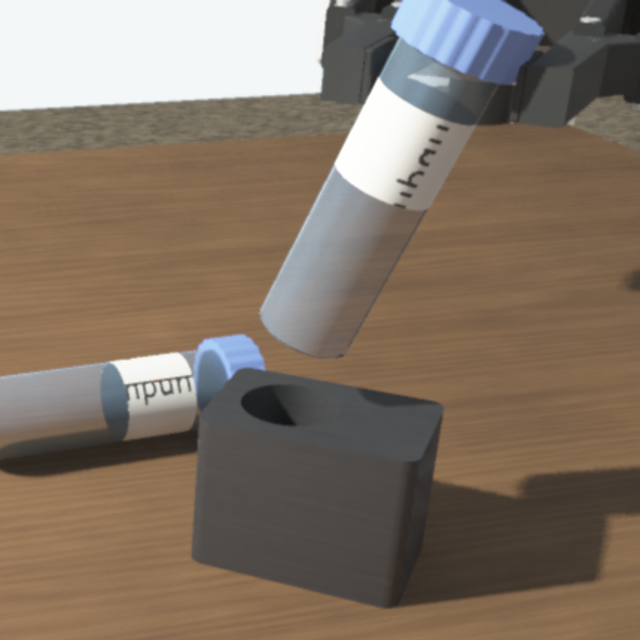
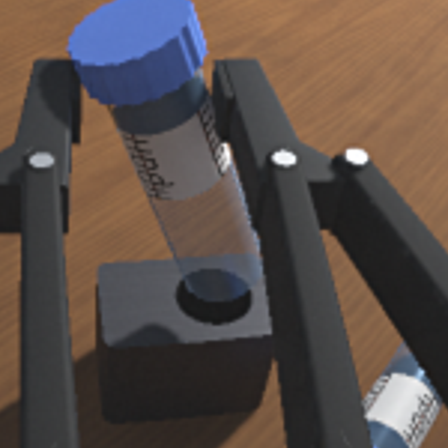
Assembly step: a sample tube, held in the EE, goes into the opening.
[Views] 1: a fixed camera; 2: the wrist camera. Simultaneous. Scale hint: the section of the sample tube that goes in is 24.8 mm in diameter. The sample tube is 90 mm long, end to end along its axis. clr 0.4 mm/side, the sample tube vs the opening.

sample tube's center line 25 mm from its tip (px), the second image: (203, 216)
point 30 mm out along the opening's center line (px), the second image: (224, 227)
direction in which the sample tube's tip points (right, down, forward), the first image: [-0.33, 0.77, 0.55]
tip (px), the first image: (302, 333)
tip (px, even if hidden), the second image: (224, 271)

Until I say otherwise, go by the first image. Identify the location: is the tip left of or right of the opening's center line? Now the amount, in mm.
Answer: 1 mm right

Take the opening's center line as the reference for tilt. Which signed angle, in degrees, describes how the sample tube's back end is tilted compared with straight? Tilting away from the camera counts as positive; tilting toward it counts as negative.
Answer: -4°

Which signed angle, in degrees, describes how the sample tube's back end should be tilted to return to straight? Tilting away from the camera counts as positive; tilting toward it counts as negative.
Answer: +4°

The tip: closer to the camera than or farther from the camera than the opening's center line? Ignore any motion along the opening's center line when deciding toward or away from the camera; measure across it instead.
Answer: farther

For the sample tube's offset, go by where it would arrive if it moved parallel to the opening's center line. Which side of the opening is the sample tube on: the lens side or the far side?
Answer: the far side
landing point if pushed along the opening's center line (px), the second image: (218, 310)
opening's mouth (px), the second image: (214, 295)
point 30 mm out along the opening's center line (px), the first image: (300, 297)
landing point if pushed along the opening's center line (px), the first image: (296, 395)
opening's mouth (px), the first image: (289, 404)

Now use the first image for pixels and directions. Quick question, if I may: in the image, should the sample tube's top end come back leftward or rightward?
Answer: It should come back 20° leftward.

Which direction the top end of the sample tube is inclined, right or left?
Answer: It is inclined to the right.

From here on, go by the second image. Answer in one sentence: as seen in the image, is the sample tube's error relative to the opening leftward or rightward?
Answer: Its error is rightward.

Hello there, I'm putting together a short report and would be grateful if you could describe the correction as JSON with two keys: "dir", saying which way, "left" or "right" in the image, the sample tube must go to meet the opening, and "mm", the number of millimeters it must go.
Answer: {"dir": "left", "mm": 2}

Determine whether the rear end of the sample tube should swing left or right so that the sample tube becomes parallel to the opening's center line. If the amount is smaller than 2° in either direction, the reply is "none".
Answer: right

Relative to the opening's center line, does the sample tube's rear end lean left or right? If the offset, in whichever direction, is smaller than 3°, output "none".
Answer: left
